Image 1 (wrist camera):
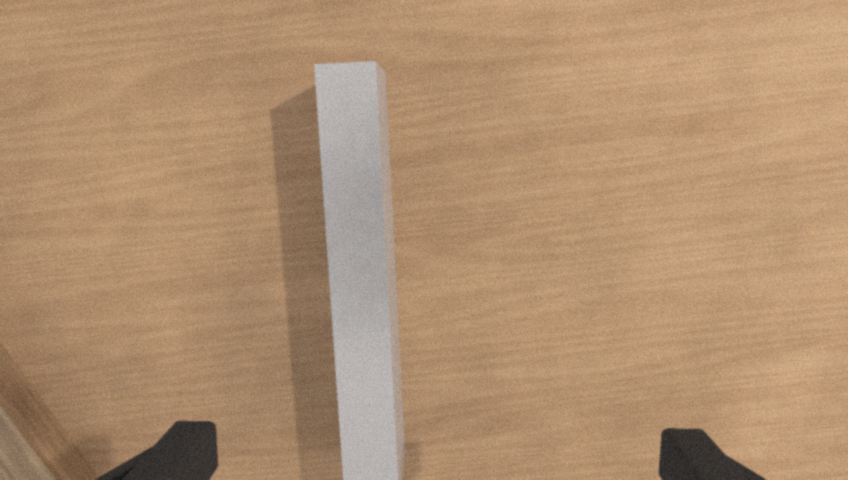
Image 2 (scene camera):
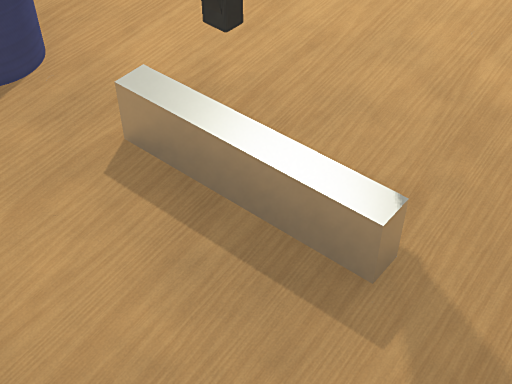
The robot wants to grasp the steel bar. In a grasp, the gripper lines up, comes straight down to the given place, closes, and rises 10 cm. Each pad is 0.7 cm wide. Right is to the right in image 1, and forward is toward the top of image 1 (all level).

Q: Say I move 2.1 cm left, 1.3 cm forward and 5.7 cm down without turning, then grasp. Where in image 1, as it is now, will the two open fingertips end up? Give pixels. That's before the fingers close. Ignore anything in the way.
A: [214, 296] and [509, 299]

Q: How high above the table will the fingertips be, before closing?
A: 3.4 cm

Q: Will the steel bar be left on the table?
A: Yes.
